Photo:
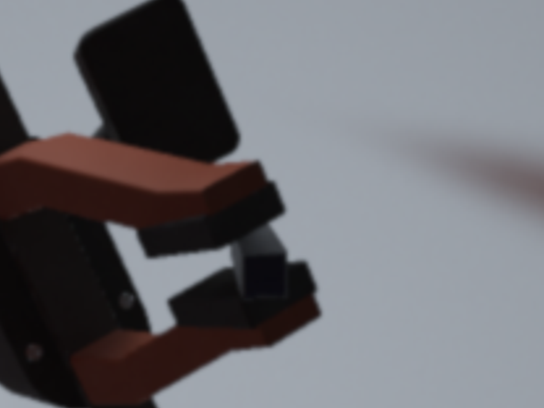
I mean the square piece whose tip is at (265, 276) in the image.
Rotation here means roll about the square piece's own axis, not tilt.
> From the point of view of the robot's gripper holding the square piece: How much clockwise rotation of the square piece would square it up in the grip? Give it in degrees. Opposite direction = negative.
21
